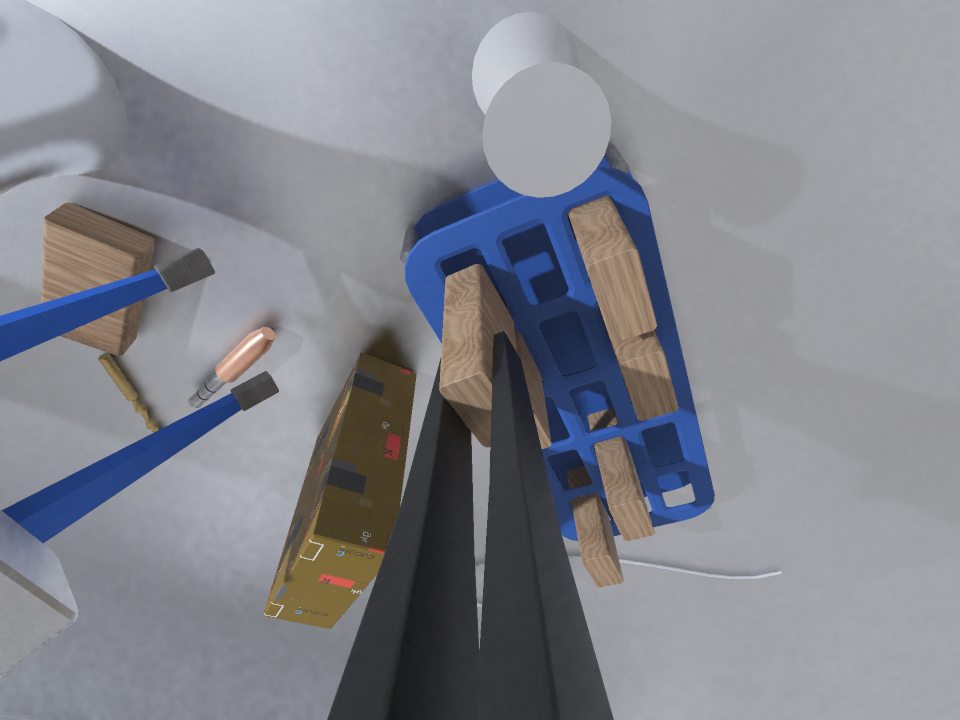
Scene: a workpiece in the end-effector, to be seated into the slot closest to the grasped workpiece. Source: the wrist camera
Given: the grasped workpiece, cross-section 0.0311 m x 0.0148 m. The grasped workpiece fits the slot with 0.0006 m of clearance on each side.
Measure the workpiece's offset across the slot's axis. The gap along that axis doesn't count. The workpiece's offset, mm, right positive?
1.6 mm
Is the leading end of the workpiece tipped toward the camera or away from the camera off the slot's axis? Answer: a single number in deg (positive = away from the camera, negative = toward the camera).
-2
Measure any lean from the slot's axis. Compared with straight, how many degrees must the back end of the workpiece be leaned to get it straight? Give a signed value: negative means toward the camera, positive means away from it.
-2°
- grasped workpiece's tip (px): (480, 301)
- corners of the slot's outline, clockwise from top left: (437, 263), (478, 247), (511, 316), (474, 329)
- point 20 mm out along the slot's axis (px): (476, 322)
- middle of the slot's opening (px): (476, 290)
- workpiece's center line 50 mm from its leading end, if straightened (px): (482, 394)
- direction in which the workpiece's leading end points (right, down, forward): [-0.02, -0.68, 0.74]
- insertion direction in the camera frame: [-0.01, -0.65, 0.76]
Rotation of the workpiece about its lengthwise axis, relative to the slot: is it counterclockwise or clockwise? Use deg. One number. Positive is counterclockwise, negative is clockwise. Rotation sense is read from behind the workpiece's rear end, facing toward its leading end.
2
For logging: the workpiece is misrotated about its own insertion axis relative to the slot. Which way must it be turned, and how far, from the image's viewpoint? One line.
clockwise 2 degrees
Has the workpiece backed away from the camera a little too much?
Yes
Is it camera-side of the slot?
No.
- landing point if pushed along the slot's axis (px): (480, 298)
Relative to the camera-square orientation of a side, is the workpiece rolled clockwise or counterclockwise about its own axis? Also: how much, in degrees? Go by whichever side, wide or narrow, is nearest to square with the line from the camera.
counterclockwise, 24 degrees
